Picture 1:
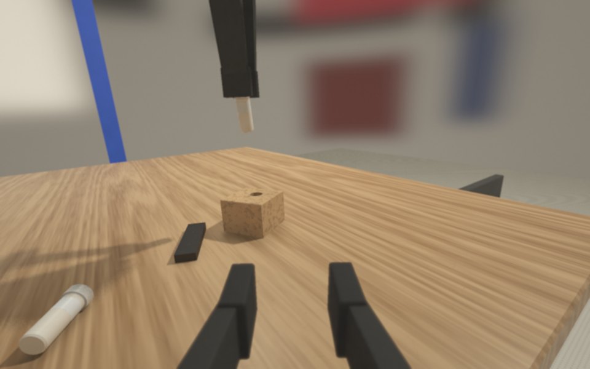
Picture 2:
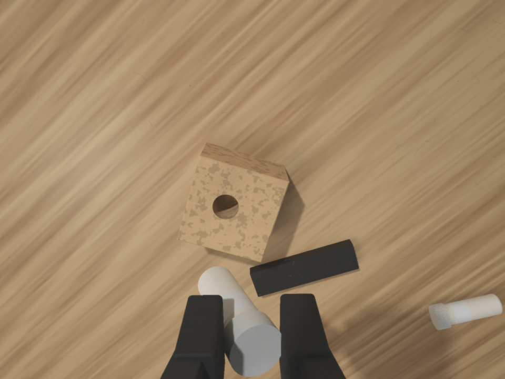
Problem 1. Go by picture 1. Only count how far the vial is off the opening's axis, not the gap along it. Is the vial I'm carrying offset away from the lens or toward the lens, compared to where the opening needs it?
It's offset away from the lens.
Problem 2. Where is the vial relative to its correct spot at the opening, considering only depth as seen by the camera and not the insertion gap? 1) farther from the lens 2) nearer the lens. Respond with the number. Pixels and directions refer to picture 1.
1
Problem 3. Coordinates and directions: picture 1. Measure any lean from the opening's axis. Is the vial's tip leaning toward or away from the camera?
It's leaning away from the camera.
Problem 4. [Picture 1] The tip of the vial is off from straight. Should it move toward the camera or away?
toward
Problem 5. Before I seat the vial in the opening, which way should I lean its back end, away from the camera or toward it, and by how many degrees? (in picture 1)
Away from the camera, by 21 degrees.
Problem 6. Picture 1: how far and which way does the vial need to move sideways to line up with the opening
3 mm right
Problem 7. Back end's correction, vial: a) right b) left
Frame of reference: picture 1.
a
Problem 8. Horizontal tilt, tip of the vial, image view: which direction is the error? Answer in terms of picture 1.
Right
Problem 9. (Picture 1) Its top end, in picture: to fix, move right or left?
right
